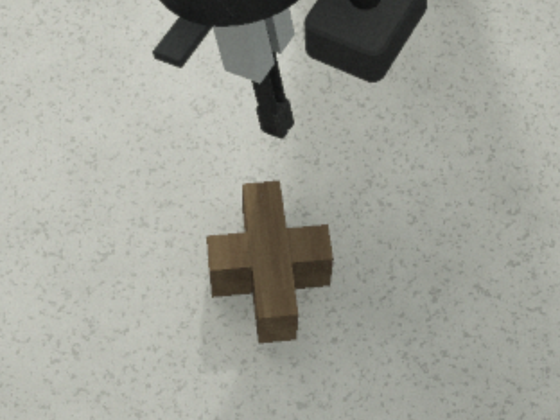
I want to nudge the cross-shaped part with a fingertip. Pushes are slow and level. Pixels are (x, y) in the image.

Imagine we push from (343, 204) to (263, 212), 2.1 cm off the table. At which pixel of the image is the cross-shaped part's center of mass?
(269, 261)

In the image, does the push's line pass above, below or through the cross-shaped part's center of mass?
Above it

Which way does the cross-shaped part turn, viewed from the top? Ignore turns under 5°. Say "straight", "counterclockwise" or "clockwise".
counterclockwise
